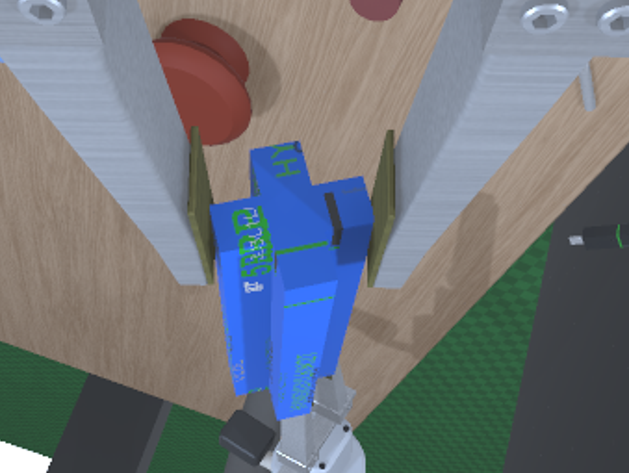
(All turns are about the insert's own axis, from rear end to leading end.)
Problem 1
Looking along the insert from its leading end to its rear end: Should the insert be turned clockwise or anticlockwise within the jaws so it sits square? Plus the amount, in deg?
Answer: 14° anticlockwise
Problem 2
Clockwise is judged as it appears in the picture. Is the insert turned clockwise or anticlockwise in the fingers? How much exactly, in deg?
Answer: 14° anticlockwise
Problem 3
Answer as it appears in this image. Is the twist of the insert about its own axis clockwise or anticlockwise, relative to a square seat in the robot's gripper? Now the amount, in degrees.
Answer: 14° anticlockwise
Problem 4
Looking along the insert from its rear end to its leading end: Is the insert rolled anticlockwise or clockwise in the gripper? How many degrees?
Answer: 14° anticlockwise
